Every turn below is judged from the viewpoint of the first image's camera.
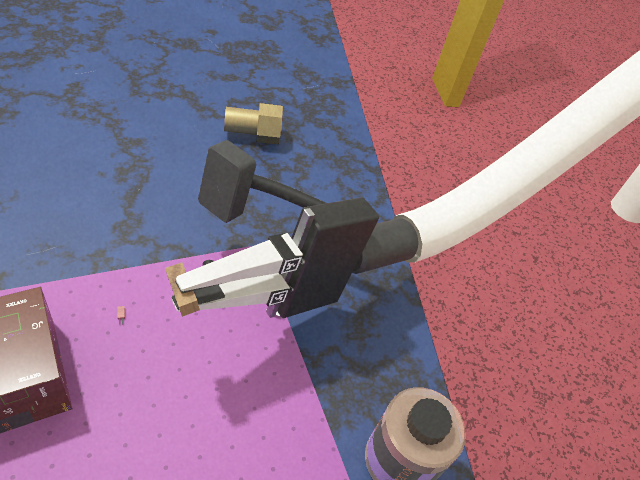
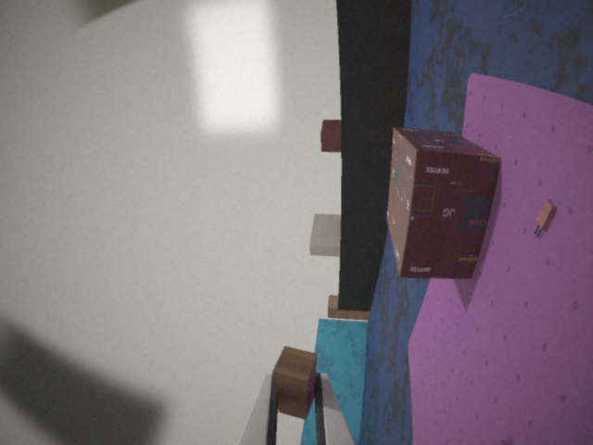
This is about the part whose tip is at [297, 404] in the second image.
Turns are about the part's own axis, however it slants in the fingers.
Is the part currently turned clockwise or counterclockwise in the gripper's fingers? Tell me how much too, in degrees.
counterclockwise, 18.5°
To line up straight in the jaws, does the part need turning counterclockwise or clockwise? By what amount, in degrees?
clockwise, 18.5°
